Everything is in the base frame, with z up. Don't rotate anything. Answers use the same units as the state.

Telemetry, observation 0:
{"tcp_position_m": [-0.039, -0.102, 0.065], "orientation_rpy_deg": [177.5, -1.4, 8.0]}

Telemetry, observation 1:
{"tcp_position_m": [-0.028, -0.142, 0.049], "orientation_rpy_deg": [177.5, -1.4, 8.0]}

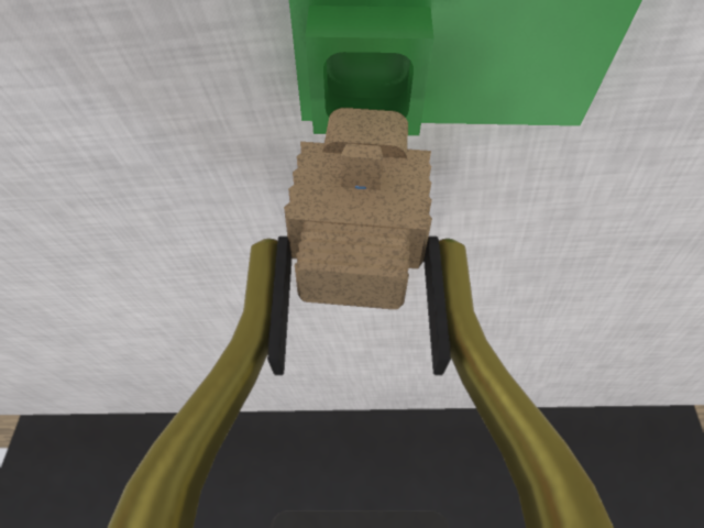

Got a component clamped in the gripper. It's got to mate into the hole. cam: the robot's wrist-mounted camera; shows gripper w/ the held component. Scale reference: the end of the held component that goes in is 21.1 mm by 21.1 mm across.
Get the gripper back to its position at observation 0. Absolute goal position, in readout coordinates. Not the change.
[-0.039, -0.102, 0.065]
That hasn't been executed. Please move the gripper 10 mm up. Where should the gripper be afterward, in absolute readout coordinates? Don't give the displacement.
[-0.028, -0.142, 0.059]
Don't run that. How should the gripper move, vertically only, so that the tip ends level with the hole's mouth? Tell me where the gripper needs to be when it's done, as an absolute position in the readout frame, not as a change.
[-0.028, -0.142, 0.037]
